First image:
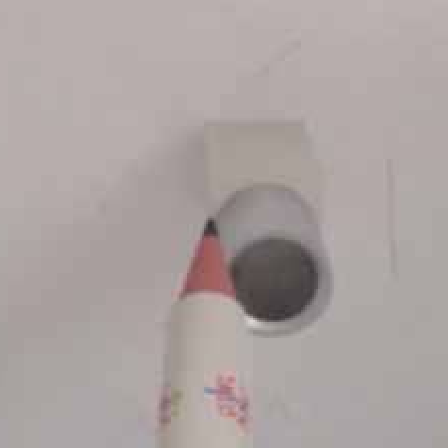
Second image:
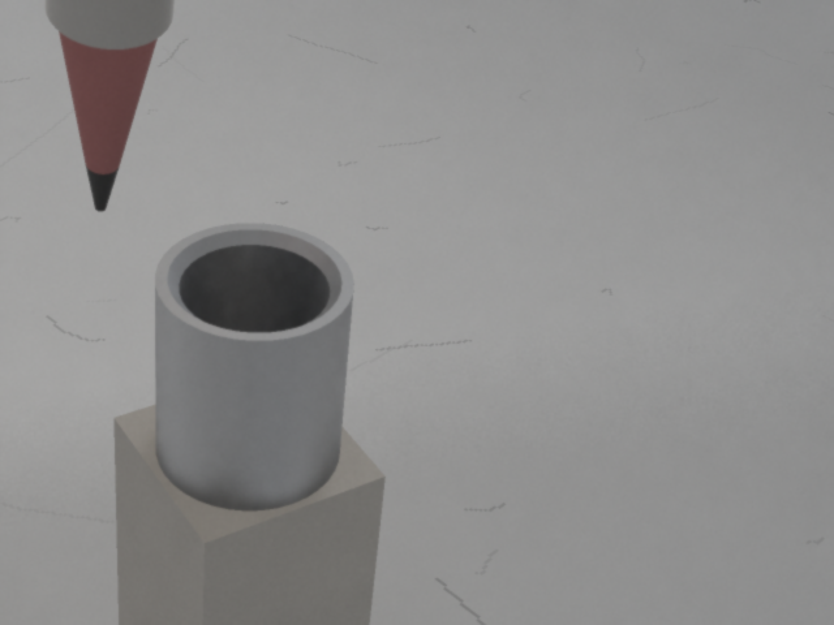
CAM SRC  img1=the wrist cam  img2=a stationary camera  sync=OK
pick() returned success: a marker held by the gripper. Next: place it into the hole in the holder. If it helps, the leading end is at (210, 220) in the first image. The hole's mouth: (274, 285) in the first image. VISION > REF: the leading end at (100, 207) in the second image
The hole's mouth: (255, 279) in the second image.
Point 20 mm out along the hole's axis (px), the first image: (281, 325)
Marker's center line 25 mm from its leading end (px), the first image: (208, 289)
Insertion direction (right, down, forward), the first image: [0.00, -0.38, 0.92]
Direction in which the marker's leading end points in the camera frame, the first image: [0.03, -0.56, 0.83]
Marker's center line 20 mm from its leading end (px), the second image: (105, 103)
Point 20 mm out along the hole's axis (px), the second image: (259, 160)
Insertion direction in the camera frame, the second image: [-0.09, 0.79, 0.60]
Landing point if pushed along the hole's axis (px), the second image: (101, 236)
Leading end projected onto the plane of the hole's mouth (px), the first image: (210, 212)
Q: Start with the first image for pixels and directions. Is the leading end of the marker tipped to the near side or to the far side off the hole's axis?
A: Near side
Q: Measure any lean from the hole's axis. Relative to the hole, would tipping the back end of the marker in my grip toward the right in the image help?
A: Yes
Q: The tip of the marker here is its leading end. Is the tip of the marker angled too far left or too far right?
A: Too far right
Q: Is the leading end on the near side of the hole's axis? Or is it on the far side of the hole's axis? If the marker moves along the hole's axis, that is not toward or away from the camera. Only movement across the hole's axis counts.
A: Near side
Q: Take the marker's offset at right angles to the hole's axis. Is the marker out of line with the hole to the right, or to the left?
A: left
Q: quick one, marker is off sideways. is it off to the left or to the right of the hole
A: to the left
